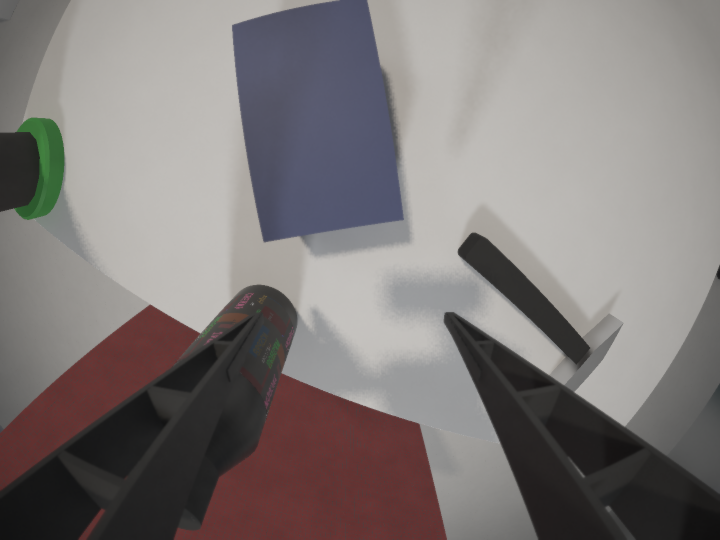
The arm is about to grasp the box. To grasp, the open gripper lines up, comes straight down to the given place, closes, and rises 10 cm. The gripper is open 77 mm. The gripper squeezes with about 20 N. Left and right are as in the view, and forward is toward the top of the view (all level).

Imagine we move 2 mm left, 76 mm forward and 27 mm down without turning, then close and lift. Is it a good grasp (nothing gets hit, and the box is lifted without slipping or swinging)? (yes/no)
no
